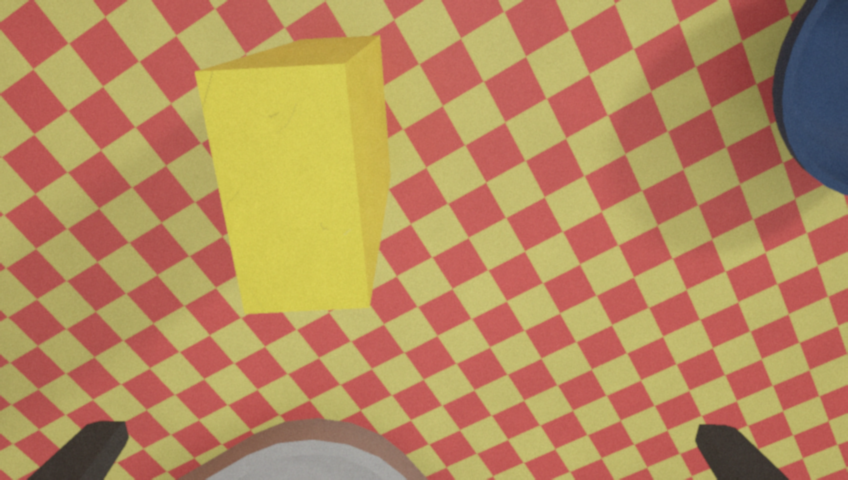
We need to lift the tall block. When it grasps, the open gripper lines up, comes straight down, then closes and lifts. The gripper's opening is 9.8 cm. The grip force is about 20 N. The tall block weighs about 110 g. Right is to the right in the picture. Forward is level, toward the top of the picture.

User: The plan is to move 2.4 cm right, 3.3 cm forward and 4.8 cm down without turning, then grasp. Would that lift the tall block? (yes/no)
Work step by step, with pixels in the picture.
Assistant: Open fingertips: [306, 165] and [732, 170]
Their height above the table: 7.0 cm
Way in: a finger hits the tall block at [261, 207].
Answer: no
